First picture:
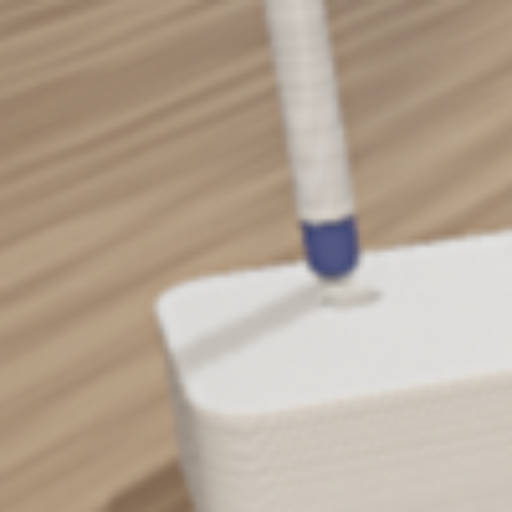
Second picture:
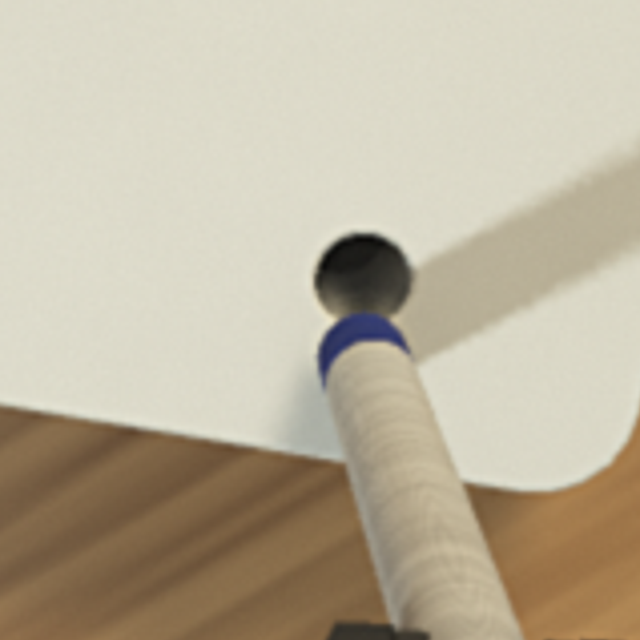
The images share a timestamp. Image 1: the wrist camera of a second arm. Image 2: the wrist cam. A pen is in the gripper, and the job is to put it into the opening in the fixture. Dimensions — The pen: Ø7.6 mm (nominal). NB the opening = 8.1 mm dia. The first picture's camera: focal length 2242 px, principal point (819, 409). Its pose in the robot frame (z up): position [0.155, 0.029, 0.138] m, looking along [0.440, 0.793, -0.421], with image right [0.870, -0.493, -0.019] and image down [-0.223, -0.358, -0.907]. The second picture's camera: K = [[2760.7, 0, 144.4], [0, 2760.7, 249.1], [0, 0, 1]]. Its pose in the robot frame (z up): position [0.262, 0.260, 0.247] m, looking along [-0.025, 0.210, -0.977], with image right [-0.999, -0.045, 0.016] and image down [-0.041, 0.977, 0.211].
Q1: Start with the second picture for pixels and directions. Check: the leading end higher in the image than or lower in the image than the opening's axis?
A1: lower

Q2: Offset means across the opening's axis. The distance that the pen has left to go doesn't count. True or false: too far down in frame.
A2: True

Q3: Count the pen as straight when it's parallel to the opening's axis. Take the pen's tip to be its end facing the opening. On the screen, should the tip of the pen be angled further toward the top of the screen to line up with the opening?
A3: No

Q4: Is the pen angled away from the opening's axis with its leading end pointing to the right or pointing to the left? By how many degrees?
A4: 0.8° left

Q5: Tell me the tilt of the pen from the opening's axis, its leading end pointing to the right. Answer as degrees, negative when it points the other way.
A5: -0.8
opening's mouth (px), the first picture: (350, 296)
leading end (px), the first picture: (335, 272)
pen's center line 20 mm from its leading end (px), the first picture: (313, 133)
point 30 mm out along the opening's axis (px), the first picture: (325, 85)
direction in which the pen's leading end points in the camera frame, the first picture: [0.07, 0.92, 0.38]
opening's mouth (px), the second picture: (363, 281)
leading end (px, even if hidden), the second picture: (361, 352)
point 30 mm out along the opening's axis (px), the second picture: (402, 373)
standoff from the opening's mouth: 2 mm
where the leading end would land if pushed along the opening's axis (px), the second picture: (359, 347)
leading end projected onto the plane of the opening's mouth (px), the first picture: (336, 283)

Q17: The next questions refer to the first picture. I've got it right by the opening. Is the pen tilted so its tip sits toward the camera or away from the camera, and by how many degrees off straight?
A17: Tip toward the camera, 3.2°

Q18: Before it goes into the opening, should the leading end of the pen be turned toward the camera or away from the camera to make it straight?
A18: away
